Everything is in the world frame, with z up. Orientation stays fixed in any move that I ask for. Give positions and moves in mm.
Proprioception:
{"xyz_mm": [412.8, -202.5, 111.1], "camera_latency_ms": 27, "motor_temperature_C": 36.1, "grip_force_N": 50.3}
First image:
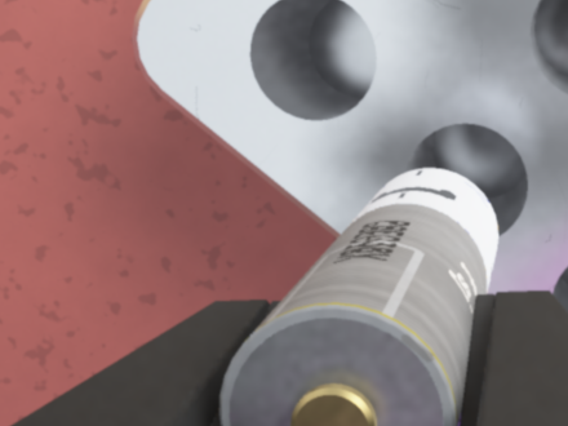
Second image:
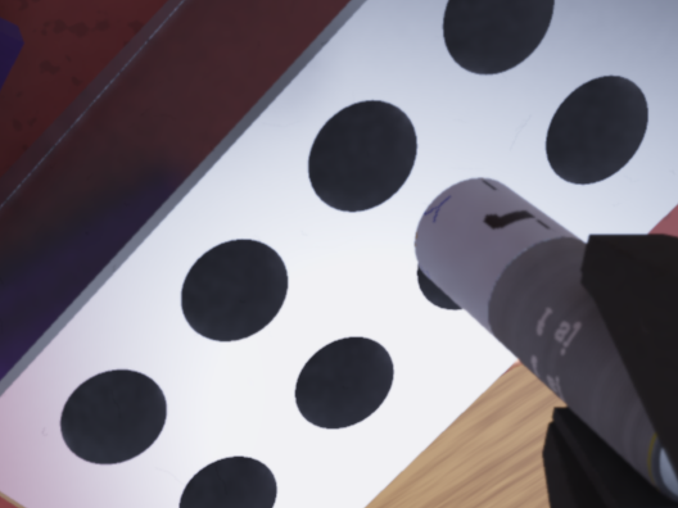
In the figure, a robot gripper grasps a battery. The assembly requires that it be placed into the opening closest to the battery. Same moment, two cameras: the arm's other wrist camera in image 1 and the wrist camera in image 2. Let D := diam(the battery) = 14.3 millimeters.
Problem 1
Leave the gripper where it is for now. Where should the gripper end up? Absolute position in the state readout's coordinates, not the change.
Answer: [412.8, -202.5, 111.1]
